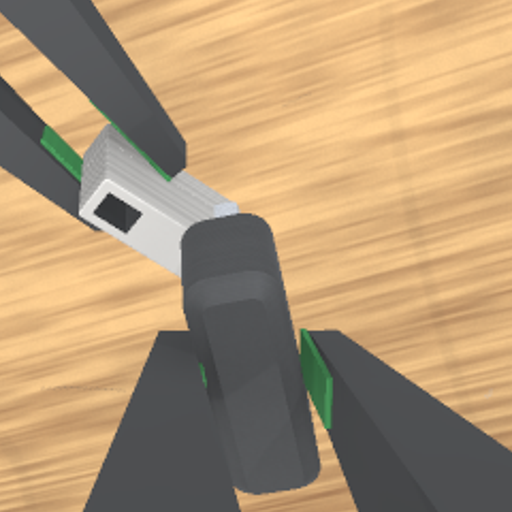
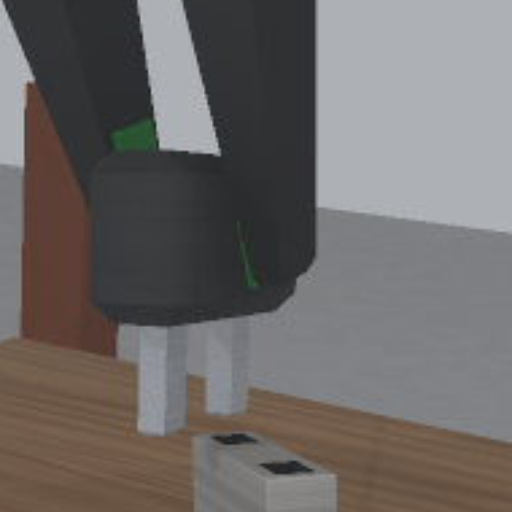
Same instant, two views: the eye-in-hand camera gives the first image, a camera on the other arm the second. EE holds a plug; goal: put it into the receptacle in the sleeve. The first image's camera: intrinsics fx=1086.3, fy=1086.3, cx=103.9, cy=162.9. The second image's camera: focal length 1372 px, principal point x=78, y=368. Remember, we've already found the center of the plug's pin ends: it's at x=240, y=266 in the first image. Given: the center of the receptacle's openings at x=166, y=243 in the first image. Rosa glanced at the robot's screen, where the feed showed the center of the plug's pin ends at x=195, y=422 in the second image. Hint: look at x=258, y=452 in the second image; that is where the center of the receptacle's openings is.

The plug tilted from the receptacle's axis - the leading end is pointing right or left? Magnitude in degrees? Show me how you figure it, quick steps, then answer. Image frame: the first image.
Leading end at x=240, y=266
30 mm back along its center line: x=252, y=370
If it were straight, that would be at x=258, y=364
The difference has a component of 6.5 px left
At about 6.28 px/mm, that's 6.5 / 6.28 = 1.0 mm
Its rear end leans asin(1.0 / 30) = 2° that way, so its leading end points right
=> Right, 2°

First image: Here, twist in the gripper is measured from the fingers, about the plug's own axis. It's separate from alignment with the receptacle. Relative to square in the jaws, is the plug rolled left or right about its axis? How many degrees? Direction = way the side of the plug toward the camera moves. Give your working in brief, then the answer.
Across its leading end, its midline runs from x=229, y=268 to x=250, y=264
Square in the fingers, that would run from x=229, y=266 to x=251, y=266
So it's rolled about 14° left
=> Left, 14°

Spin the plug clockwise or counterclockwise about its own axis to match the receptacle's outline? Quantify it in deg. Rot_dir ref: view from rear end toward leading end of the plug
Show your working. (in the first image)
Across its leading end, its midline runs from x=229, y=268 to x=250, y=264
Matched to the receptacle, that would run from x=233, y=273 to x=246, y=259
So it's rolled about 41° clockwise
=> Counterclockwise, 41°

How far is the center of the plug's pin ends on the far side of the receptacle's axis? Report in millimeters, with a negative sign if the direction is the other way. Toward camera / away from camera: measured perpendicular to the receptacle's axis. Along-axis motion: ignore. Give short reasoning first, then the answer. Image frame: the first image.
The first image: leading end at x=240, y=266, receptacle at x=166, y=243
The second image: leading end at x=195, y=422, receptacle at x=258, y=452
Let g be the gap along the axis, d the offset away from the first image's camera, and s the offset to the right in the first image
s ≈ 13.0 mm
In the first image it looks 5.1 mm out along the axis: 0.5 g + 0.86 d - 0.06 s = 5.1
In the second image it looks 4.4 mm out along the axis: 0.98 g + 0.16 d + 0.09 s = 4.4
Solving: g = 2.4 mm, d = 5.4 mm
=> 5.4

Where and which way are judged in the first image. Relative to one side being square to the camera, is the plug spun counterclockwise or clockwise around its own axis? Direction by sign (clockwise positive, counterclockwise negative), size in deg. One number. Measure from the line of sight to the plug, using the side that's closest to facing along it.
-6

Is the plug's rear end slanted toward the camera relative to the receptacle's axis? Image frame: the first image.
No

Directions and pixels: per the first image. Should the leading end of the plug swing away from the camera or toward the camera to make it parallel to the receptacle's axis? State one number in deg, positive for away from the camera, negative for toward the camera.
2

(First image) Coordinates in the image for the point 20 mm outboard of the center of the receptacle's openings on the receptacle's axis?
x=170, y=302

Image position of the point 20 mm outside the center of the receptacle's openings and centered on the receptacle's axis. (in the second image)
x=256, y=304

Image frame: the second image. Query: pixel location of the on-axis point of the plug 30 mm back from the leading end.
x=201, y=211

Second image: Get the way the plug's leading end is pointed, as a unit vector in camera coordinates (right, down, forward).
[-0.02, 0.99, 0.11]

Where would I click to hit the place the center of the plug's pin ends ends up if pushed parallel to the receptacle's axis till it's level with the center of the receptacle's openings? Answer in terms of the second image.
x=195, y=439

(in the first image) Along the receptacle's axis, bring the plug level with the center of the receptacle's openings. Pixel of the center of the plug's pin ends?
x=239, y=259

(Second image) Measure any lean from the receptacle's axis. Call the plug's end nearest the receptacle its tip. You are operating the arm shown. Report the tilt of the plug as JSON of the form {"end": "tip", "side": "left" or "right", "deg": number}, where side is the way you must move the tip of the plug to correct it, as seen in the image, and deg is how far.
{"end": "tip", "side": "right", "deg": 3}
